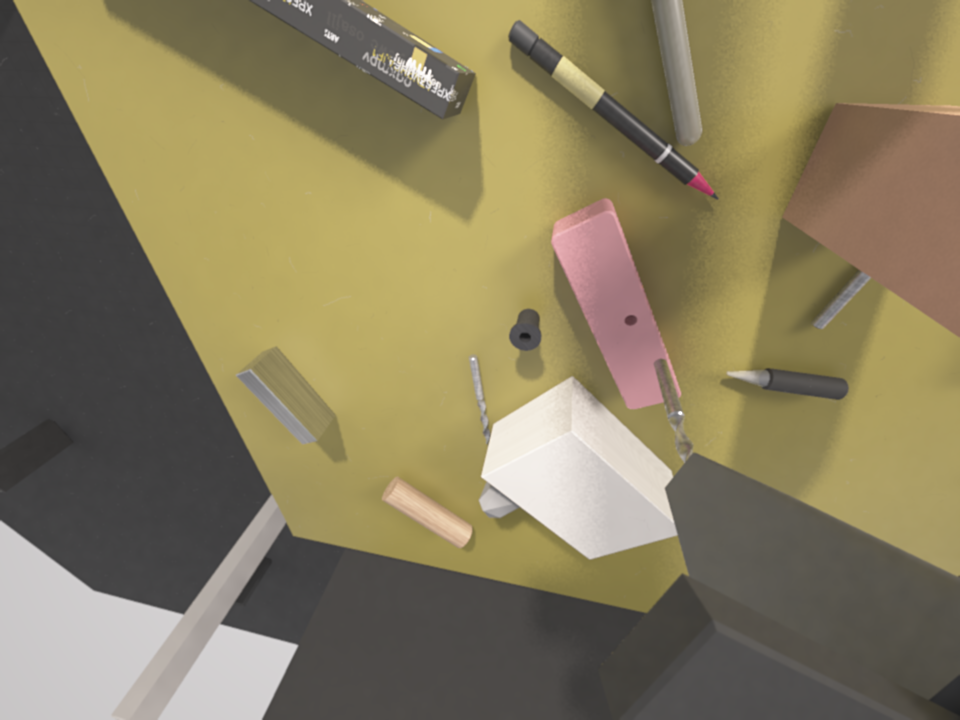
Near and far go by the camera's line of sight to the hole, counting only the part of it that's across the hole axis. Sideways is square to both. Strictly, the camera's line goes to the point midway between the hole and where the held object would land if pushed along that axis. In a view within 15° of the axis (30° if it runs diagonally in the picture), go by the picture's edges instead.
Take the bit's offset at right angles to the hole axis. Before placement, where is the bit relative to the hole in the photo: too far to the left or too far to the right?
It's too far to the right.
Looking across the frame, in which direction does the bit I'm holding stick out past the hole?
To the right.
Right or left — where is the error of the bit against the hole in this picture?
Right
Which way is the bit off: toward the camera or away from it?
Away from the camera, 10.6 mm.
